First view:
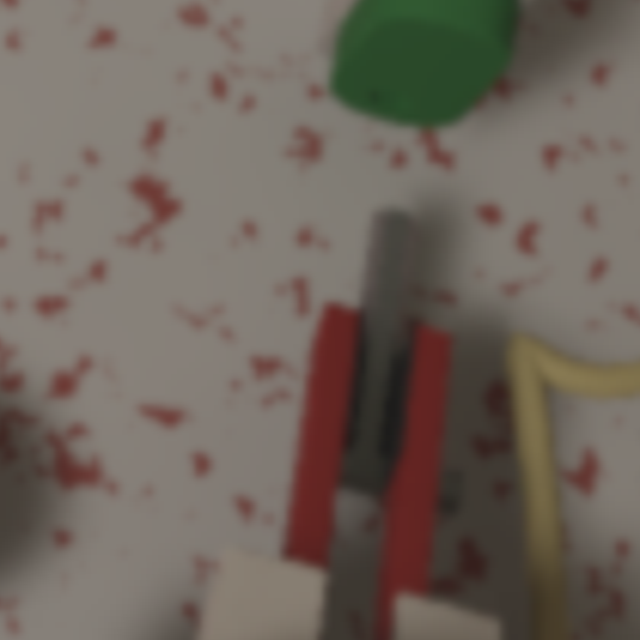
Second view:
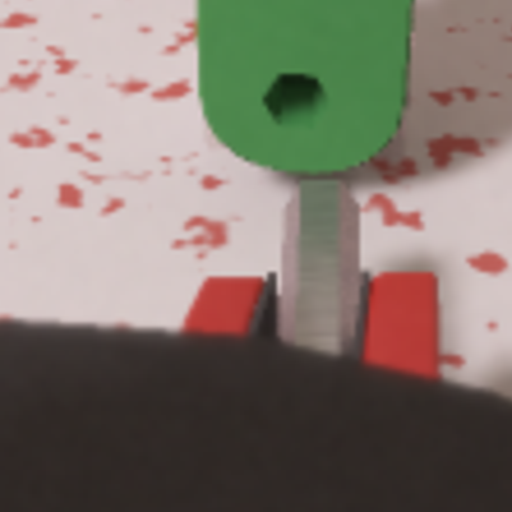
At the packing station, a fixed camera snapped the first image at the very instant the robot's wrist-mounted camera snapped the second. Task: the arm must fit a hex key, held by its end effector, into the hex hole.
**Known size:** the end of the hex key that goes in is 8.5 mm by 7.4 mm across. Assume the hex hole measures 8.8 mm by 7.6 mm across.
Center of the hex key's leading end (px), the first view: [395, 215]
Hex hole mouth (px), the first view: [392, 101]
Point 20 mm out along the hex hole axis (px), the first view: [374, 197]
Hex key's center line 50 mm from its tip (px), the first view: [360, 473]
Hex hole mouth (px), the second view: [296, 101]
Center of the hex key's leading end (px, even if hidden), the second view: [322, 204]
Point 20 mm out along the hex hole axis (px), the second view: [286, 193]
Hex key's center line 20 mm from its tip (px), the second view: [320, 317]
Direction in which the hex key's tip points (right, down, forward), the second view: [0.02, -0.66, 0.75]
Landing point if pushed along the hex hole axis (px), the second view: [330, 98]
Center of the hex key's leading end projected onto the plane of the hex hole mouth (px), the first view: [414, 106]
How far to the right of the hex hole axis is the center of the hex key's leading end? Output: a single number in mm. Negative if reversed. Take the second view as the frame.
4.2
